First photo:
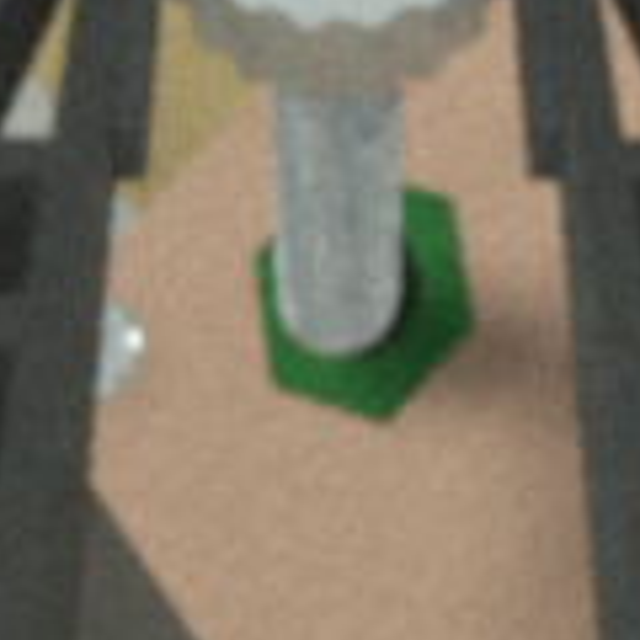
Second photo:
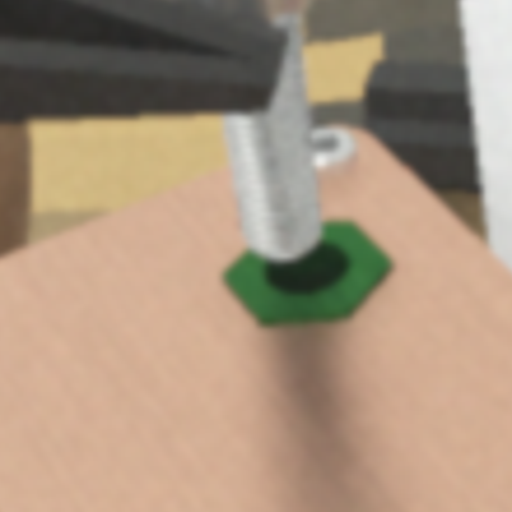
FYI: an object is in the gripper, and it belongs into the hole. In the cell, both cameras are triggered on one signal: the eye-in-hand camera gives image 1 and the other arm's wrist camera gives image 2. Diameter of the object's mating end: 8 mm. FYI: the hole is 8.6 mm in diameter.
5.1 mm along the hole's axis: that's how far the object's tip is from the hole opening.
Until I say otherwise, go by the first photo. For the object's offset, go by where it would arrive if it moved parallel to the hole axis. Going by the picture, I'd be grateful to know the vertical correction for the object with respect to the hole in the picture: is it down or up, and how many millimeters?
Up, 1.7 mm
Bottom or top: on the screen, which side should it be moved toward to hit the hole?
top
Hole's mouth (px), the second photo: (306, 267)
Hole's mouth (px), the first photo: (359, 289)
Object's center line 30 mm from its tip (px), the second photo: (256, 43)
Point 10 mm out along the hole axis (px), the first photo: (308, 247)
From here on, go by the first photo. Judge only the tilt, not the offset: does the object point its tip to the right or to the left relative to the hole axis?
Left
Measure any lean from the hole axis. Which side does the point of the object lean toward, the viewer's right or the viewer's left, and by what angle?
The viewer's left, 20°
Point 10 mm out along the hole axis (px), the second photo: (292, 184)
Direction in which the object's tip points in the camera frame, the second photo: [0.05, 0.59, 0.80]
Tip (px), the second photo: (281, 226)
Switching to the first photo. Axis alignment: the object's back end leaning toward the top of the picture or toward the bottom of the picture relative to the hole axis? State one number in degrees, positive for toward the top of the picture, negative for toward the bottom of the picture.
+8
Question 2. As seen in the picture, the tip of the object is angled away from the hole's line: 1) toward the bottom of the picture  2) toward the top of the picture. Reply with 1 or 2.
1
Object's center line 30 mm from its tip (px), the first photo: (336, 71)
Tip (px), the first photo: (336, 295)
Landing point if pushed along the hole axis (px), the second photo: (289, 267)
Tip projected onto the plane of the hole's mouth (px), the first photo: (362, 315)
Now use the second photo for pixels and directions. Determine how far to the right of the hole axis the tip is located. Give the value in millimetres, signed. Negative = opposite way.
-1.7
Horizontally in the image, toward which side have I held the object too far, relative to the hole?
The left.
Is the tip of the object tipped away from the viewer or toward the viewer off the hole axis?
Away
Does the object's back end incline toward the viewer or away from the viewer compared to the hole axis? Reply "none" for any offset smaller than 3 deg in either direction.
Toward
